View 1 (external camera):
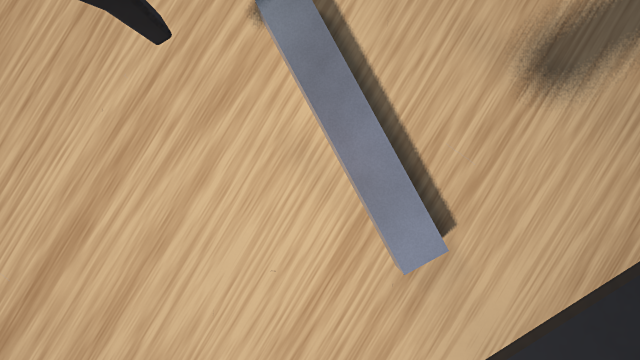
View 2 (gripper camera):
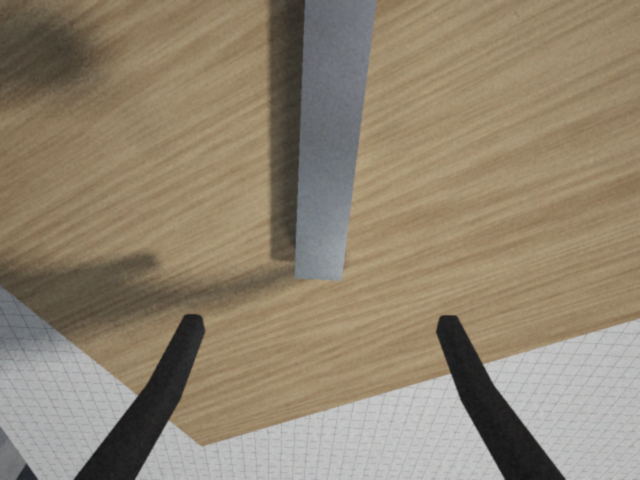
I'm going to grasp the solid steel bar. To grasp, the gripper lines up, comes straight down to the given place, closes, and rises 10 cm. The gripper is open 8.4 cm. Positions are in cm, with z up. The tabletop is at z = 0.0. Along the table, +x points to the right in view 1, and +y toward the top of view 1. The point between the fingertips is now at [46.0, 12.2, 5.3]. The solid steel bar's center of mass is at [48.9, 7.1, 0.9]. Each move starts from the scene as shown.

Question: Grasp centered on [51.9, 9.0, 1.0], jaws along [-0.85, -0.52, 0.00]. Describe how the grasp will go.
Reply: A finger hits the solid steel bar on the way in.

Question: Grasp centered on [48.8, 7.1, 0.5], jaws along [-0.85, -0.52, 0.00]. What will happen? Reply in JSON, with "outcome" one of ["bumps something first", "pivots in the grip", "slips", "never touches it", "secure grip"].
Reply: {"outcome": "secure grip"}

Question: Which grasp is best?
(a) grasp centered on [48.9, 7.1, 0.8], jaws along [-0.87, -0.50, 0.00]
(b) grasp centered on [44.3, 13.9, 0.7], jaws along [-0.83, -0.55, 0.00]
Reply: (a)

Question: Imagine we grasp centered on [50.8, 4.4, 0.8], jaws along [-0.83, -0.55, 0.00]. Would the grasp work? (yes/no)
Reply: yes

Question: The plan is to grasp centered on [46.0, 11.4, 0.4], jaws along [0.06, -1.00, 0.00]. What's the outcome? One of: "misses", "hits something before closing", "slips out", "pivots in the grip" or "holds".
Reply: slips out

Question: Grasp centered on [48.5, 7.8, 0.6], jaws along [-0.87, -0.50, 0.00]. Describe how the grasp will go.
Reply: It's held firmly, and lifts cleanly.

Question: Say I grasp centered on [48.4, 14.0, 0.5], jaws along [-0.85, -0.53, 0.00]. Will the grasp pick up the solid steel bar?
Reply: No

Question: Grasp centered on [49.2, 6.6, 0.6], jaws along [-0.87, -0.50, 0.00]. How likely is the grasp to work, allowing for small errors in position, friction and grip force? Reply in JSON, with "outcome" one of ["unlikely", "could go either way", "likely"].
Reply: {"outcome": "likely"}

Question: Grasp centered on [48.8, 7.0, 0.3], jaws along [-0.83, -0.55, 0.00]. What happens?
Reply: It's held firmly, and lifts cleanly.
